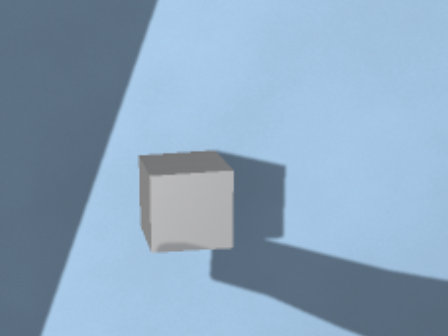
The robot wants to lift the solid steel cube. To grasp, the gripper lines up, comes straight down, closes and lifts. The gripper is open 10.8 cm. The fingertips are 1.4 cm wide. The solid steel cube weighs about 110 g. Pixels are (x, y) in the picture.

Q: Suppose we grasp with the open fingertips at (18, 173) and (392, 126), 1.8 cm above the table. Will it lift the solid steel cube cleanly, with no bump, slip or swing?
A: No.
